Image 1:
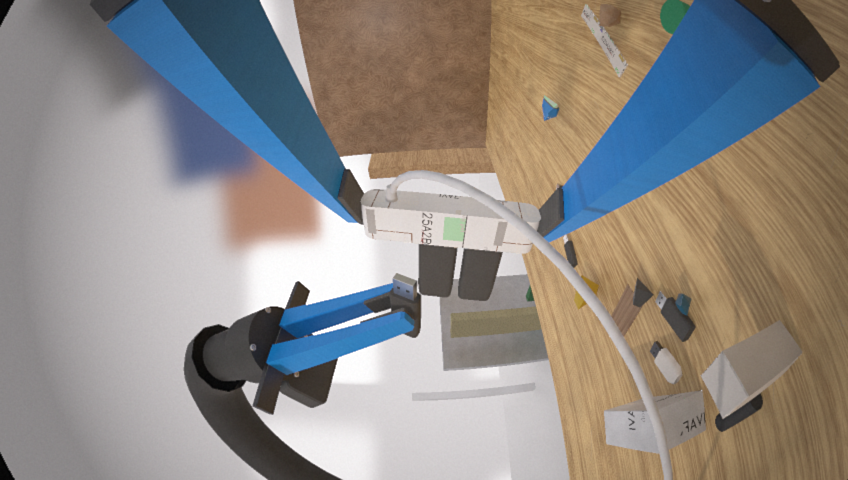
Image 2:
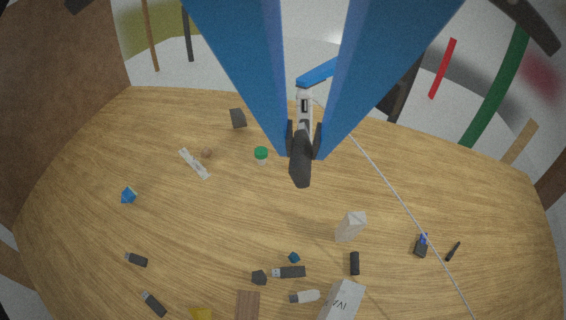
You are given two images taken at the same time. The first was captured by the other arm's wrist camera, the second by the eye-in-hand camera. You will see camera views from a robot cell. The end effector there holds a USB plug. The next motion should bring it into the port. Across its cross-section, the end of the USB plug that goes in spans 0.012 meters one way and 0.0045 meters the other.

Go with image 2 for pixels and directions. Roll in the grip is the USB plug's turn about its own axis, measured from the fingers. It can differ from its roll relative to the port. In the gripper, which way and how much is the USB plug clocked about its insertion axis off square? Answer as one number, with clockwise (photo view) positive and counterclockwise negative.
-23.5°
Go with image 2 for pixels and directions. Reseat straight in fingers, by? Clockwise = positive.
+23.5°
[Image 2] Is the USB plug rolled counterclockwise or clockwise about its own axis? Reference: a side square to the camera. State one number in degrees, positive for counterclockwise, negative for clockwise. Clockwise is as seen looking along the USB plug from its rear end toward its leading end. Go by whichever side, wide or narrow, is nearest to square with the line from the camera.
23.4
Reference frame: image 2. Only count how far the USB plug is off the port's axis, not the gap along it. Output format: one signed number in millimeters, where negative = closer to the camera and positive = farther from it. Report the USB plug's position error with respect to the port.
4.5
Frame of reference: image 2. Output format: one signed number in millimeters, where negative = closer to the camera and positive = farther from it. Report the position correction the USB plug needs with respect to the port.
-4.5
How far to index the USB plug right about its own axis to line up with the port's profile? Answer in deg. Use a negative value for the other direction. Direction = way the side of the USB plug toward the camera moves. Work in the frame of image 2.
18.2
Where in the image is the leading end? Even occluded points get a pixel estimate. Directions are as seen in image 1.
(404, 279)
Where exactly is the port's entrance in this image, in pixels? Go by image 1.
(393, 234)
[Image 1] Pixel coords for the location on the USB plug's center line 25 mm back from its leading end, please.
(406, 308)
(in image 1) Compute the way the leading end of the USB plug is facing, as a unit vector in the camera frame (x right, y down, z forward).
[0.04, -0.76, -0.65]
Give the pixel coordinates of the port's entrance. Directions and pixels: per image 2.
(304, 106)
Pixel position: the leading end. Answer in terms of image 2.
(304, 129)
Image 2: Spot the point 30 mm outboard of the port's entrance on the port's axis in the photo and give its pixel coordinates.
(302, 125)
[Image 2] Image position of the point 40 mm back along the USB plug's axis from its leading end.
(300, 169)
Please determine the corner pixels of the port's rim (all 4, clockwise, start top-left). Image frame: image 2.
(301, 99), (307, 99), (307, 112), (301, 112)
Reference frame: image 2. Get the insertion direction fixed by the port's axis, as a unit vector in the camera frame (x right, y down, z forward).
[0.12, -0.67, 0.73]
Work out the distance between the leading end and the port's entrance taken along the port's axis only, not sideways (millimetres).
27.8 mm
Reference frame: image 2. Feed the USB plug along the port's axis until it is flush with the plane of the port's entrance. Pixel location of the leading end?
(305, 111)
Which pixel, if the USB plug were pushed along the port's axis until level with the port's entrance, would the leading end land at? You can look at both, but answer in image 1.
(403, 236)
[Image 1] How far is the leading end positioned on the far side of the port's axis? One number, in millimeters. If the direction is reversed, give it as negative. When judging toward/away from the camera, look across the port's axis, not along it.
-2.2
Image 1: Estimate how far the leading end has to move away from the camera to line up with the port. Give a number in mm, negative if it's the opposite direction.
2.2
